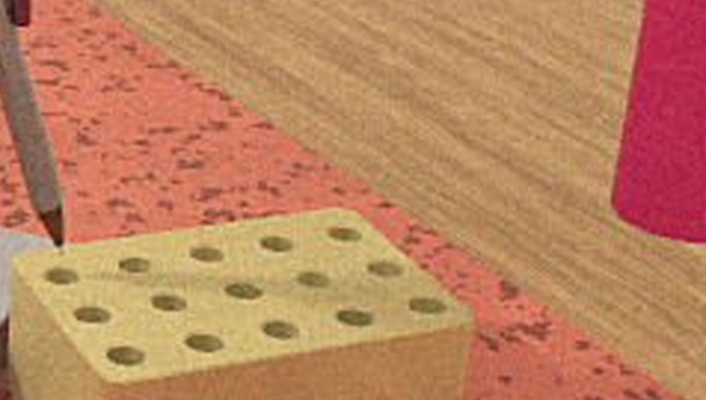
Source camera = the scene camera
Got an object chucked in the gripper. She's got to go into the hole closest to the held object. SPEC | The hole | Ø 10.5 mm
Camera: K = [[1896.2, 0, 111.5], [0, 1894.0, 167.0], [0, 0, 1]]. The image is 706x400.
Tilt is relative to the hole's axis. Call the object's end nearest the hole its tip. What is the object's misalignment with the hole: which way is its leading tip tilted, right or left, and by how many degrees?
Right, 16 degrees
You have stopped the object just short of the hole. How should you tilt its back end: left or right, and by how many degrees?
Right, 16°
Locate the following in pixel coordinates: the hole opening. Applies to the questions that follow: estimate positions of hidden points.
(61, 274)
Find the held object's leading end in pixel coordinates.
(63, 256)
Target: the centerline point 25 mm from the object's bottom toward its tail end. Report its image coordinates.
(42, 184)
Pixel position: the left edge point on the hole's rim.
(43, 273)
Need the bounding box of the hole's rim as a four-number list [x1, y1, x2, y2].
[43, 266, 79, 282]
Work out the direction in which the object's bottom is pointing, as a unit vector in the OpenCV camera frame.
[0.22, 0.84, 0.49]
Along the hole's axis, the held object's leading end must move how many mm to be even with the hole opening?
5.8 mm
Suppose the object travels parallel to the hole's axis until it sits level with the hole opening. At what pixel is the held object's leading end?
(62, 274)
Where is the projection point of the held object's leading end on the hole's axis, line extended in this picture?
(62, 256)
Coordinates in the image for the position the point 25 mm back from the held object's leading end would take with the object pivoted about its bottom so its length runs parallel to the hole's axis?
(67, 179)
